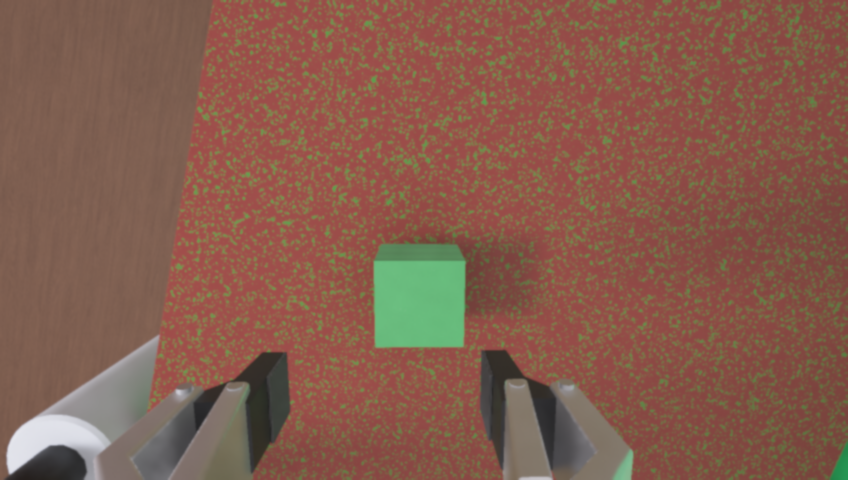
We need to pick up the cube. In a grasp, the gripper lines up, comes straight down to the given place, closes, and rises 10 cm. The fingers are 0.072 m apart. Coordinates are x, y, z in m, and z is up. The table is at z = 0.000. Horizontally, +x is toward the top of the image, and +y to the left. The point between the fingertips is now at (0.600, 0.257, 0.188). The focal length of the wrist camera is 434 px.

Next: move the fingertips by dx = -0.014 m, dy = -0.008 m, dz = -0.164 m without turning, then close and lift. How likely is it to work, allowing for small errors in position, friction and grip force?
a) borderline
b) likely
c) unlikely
a

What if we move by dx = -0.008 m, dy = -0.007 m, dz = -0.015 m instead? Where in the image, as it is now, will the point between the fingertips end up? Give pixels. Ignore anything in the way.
(404, 380)

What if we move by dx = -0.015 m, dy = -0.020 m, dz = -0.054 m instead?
(433, 355)

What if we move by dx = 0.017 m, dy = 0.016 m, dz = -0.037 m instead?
(354, 305)
